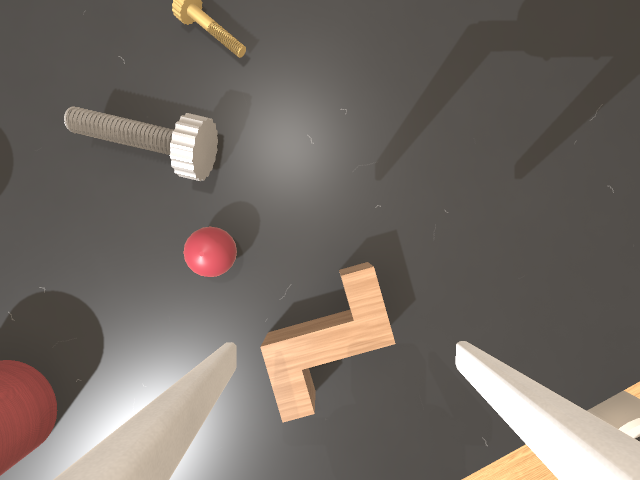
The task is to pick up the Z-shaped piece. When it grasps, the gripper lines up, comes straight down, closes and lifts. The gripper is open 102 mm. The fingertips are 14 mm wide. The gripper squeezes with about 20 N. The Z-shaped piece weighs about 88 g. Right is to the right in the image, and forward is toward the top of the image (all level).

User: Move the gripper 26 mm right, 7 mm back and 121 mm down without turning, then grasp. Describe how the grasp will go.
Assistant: It's held firmly, and lifts cleanly.

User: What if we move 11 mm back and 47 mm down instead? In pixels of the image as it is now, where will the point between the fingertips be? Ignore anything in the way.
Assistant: [340, 343]

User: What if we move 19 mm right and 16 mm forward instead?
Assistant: [386, 320]

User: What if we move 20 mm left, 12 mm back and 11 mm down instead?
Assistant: [303, 370]

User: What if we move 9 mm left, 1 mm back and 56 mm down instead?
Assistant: [325, 322]

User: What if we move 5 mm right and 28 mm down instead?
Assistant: [351, 336]

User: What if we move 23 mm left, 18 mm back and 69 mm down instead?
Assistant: [304, 341]

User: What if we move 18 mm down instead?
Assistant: [343, 342]

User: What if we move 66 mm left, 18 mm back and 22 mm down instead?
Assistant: [219, 372]
